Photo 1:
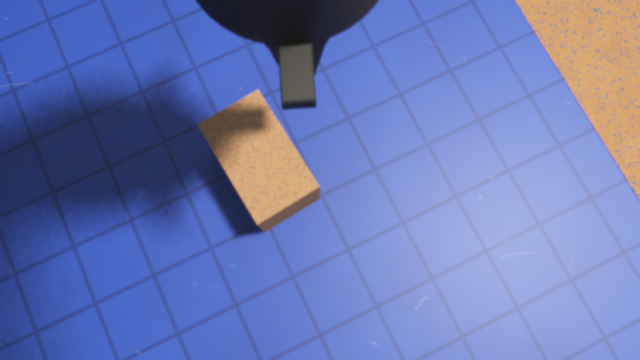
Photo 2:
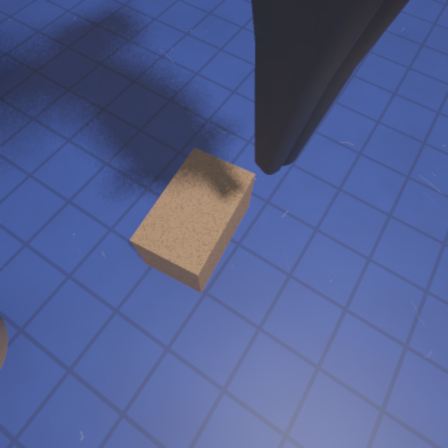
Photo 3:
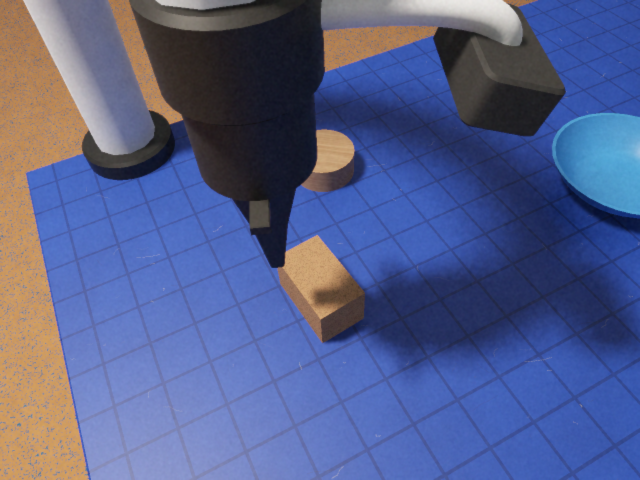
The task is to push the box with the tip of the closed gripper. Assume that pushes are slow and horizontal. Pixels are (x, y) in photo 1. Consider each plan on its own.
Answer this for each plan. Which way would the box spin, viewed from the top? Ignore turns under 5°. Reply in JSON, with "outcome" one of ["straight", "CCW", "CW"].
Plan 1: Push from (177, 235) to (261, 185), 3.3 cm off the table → {"outcome": "CCW"}
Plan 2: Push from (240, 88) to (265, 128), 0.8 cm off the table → {"outcome": "CW"}
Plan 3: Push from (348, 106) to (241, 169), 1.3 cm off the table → {"outcome": "CCW"}
